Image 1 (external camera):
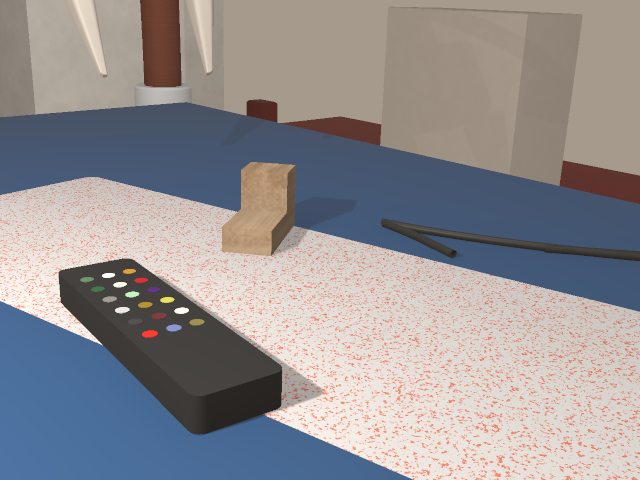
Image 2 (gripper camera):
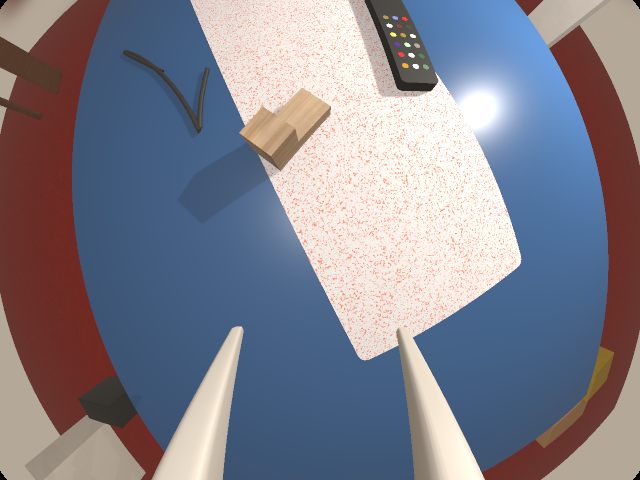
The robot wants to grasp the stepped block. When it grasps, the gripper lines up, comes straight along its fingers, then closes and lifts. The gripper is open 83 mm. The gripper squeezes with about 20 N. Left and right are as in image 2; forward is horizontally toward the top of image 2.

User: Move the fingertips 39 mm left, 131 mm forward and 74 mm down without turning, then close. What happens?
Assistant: It's held firmly, and lifts cleanly.
